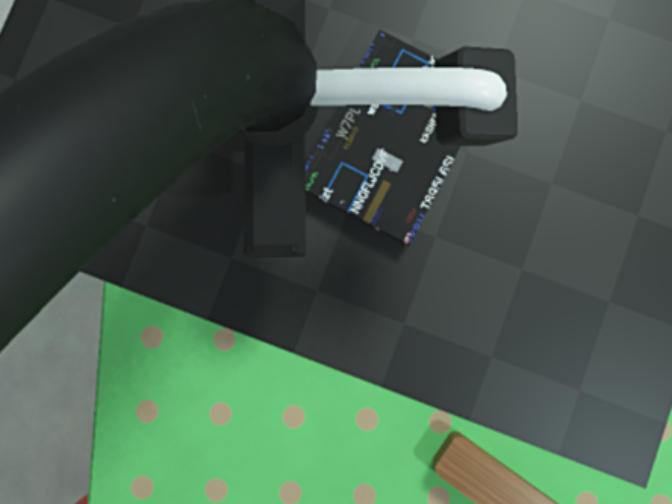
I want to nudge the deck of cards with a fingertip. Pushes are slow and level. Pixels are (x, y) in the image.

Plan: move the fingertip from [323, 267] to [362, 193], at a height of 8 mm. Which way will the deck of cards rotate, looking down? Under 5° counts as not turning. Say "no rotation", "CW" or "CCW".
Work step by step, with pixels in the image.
In the image, it goes mostly up.
The center of mass is at [393, 138].
The push's line passes through the center of mass.
Pushing up, through the center of mass, slides it with almost no turn.
Answer: no rotation
